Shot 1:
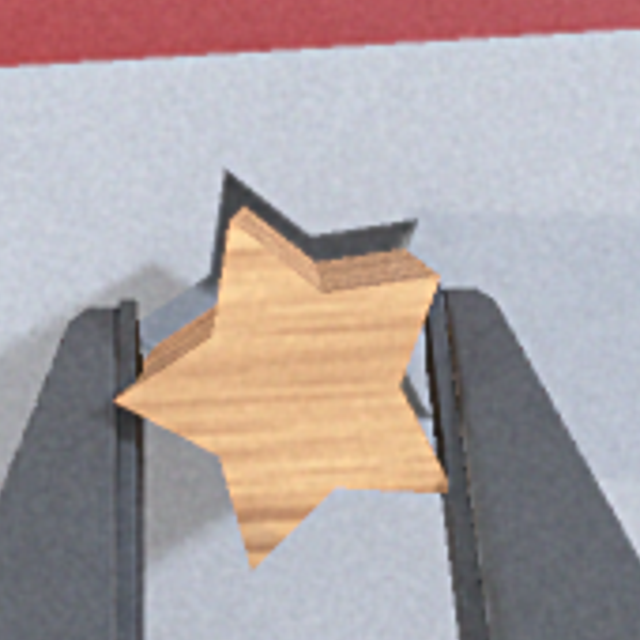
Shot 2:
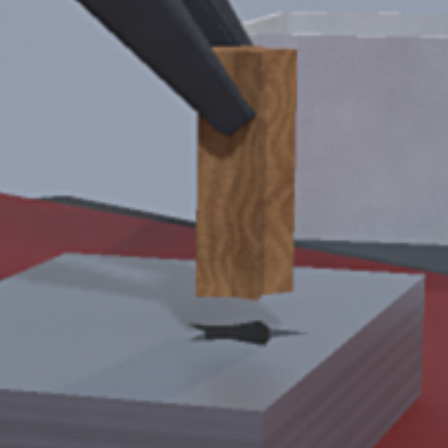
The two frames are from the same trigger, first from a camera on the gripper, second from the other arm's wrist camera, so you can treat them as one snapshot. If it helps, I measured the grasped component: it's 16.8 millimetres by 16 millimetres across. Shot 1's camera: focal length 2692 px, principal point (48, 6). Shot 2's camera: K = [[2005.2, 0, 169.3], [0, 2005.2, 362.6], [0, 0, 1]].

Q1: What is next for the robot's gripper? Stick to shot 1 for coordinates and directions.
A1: It's lined up and straight, so slide it straight in.
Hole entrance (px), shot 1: (287, 326)
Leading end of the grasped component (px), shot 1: (296, 338)
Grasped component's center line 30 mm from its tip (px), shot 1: (297, 376)
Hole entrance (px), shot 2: (241, 332)
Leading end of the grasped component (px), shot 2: (239, 291)
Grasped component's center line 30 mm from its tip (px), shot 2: (241, 108)
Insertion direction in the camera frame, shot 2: [-0.01, 0.98, 0.22]
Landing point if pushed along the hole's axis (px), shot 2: (238, 333)
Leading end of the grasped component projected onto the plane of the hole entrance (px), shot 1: (295, 331)
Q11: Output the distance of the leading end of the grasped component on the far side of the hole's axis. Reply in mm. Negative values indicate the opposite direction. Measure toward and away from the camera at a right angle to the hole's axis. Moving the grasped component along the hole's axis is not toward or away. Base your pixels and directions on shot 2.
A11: 0
